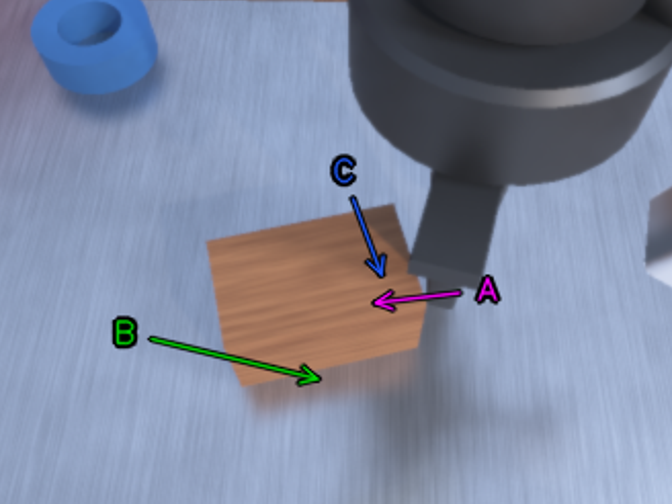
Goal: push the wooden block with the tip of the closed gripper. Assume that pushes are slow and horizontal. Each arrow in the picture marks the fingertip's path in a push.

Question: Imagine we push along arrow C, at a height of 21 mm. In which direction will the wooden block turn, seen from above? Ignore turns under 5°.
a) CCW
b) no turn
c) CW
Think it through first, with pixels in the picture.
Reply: The push goes from (352, 198) to (381, 274).
In the picture, it goes mostly down.
The center of mass is at (316, 296).
The push's line passes right of the center of mass.
Pushing down, right of the center of mass, turns it clockwise.
Answer: c
